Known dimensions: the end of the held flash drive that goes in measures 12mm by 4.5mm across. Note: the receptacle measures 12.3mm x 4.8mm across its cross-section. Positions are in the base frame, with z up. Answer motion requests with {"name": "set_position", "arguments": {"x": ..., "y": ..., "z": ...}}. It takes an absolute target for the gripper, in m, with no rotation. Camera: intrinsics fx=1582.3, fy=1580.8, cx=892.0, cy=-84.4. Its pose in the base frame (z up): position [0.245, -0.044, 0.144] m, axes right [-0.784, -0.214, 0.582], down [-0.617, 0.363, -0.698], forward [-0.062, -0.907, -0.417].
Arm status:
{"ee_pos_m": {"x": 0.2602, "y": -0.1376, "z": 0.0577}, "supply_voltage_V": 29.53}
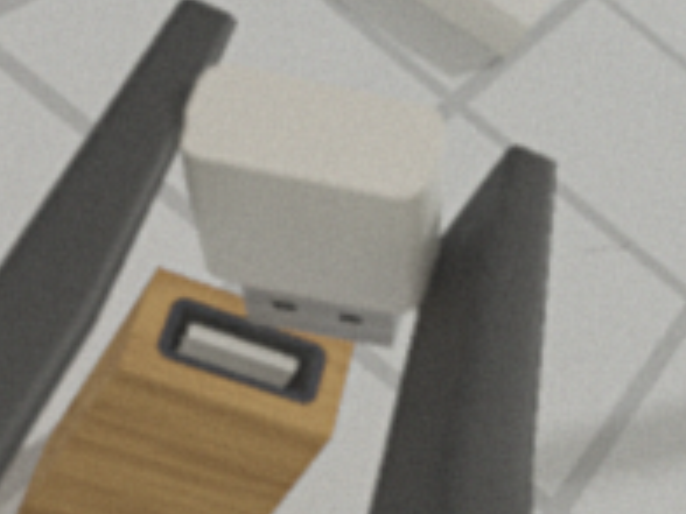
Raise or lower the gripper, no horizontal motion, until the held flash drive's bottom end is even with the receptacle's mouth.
{"name": "set_position", "arguments": {"x": 0.2602, "y": -0.1376, "z": 0.0466}}
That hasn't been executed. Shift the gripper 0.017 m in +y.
{"name": "set_position", "arguments": {"x": 0.2602, "y": -0.1206, "z": 0.0577}}
